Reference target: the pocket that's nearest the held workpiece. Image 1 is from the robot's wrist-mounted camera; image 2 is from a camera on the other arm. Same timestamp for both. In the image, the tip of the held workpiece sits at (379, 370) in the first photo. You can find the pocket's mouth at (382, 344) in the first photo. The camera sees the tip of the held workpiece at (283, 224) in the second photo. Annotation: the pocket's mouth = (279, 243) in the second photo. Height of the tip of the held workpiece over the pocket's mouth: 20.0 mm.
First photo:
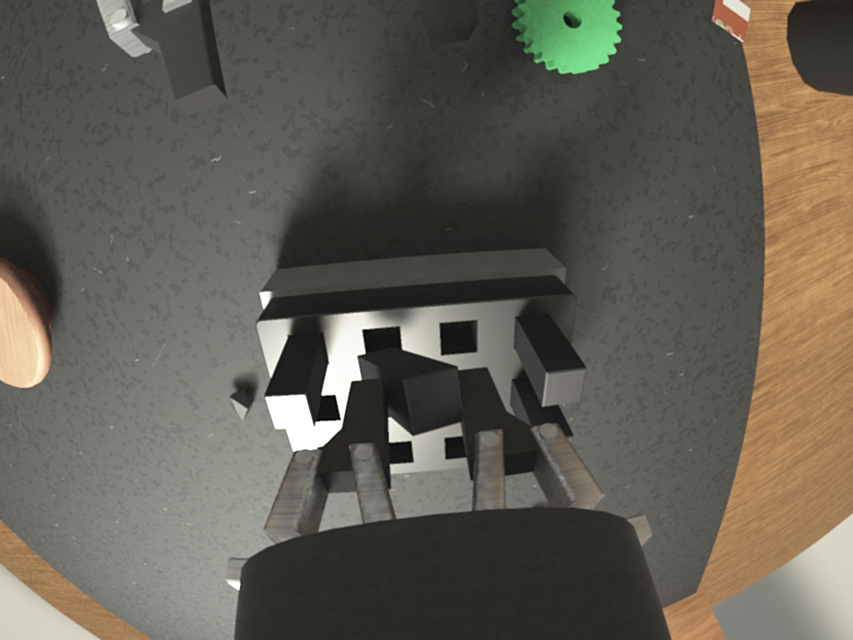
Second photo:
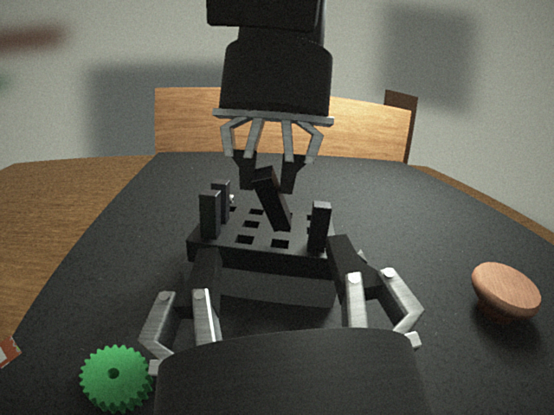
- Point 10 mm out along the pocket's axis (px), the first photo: (382, 356)
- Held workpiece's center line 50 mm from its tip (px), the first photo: (424, 395)
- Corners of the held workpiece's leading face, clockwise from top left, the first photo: (357, 356), (393, 348), (399, 383), (364, 392)
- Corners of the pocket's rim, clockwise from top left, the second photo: (272, 238), (289, 240), (288, 249), (270, 247)
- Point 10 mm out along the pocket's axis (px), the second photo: (280, 234)
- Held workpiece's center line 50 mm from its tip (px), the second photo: (265, 182)
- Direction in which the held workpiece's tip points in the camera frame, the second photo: [0.28, 0.69, 0.67]
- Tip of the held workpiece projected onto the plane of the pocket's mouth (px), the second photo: (281, 243)
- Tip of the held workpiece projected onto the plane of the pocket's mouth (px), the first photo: (380, 344)

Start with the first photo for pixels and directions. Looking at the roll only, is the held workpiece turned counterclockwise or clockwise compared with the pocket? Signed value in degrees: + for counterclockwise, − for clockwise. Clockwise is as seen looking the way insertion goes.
+1

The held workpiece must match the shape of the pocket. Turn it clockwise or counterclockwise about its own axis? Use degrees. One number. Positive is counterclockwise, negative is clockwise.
-1

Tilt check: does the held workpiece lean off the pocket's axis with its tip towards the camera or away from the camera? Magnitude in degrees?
Away, 26°

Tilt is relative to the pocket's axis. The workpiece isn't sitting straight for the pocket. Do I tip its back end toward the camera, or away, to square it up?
Away
